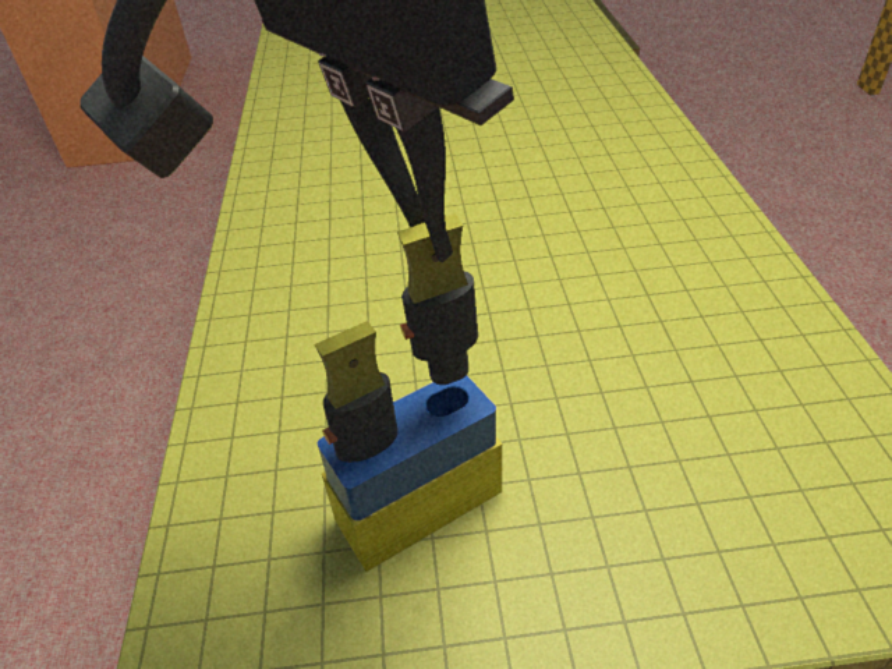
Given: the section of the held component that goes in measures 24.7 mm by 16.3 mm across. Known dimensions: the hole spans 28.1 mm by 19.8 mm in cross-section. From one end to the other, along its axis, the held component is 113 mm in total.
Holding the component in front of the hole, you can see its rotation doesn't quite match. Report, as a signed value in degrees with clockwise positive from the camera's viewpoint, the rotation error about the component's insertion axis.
+11 degrees
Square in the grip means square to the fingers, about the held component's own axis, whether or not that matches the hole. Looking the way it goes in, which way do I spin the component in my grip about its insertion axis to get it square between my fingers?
Counterclockwise
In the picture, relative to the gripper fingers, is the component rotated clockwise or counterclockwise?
It's rotated clockwise.
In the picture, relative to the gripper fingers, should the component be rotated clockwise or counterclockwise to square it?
It should be rotated counterclockwise.
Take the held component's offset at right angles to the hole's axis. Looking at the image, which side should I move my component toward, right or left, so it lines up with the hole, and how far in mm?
Left, 2.8 mm
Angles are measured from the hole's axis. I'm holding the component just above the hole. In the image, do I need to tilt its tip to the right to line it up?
No
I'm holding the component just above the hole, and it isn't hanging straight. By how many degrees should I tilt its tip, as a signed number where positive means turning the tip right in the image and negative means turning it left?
-2°
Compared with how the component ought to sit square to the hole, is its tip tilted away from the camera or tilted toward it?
Away from the camera
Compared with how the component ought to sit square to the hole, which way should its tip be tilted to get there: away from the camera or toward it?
Toward it
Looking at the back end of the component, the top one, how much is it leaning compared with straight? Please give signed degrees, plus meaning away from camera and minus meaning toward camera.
-5°
